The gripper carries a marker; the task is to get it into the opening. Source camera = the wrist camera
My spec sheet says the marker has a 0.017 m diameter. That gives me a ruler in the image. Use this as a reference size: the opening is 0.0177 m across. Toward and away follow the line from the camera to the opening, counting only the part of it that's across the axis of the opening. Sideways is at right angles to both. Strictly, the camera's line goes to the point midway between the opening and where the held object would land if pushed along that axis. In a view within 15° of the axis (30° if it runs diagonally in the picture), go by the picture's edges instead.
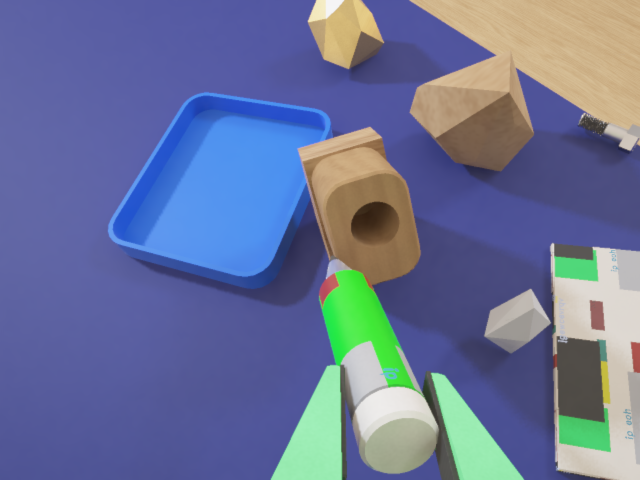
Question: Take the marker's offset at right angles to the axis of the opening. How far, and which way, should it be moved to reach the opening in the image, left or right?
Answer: 18.7 mm right

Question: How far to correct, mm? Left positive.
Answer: -18.7 mm

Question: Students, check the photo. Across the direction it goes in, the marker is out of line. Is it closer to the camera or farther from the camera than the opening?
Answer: Farther

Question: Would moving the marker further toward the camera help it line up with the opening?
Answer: Yes
